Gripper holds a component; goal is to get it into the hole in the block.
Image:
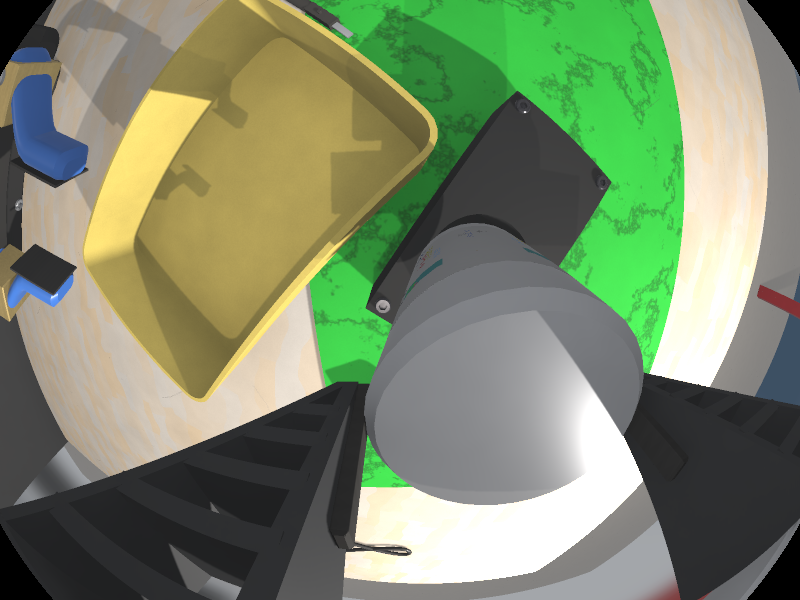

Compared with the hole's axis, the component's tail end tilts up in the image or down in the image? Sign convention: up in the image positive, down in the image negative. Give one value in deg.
-2.5
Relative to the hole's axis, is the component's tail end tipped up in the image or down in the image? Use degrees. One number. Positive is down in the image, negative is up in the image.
2.5
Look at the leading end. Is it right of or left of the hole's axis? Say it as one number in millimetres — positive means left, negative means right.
7
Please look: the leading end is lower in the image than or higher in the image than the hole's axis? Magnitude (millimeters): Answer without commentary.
lower, 1 mm
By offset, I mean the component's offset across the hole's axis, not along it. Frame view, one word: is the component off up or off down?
down
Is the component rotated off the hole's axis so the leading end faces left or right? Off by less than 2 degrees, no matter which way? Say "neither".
right
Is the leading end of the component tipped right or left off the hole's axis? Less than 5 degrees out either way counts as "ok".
right
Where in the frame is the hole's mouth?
(480, 270)
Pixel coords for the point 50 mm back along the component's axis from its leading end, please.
(496, 362)
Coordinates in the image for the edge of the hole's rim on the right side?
(530, 271)
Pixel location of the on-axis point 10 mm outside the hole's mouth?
(487, 276)
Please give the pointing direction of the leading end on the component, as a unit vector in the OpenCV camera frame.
[0.15, -0.36, 0.92]
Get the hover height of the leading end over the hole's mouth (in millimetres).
16 mm
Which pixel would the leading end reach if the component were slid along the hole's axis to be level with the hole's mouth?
(464, 273)
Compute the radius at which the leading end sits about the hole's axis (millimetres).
7 mm
